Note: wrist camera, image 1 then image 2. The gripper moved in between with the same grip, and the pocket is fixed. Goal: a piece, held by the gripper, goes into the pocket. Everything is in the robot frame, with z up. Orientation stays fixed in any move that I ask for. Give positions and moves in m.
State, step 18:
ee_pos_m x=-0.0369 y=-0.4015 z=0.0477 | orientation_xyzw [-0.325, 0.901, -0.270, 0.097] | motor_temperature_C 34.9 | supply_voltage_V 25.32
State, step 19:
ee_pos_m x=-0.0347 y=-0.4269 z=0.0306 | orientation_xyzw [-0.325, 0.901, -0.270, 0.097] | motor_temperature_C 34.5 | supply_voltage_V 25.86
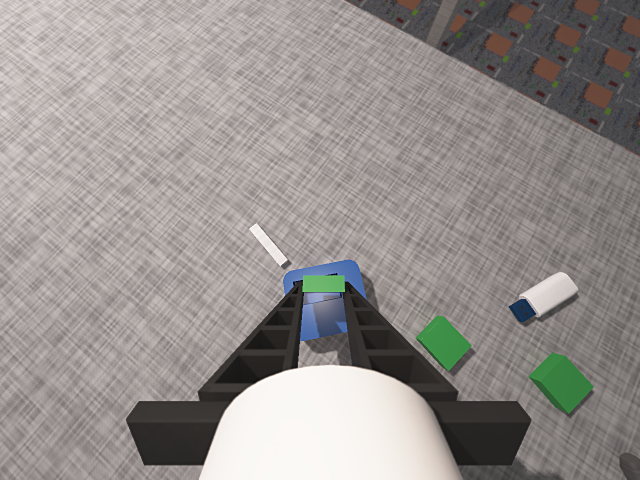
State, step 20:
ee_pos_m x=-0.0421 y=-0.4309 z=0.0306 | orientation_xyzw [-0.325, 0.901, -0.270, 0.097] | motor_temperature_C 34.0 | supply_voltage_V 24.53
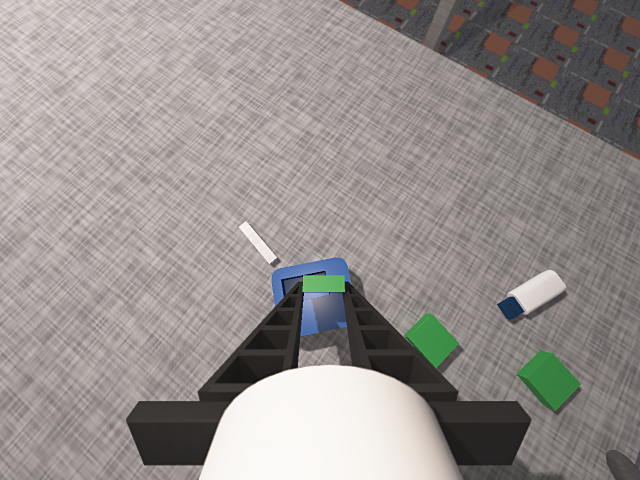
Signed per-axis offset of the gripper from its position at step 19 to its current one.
x=-0.0074 y=-0.0040 z=0.0000
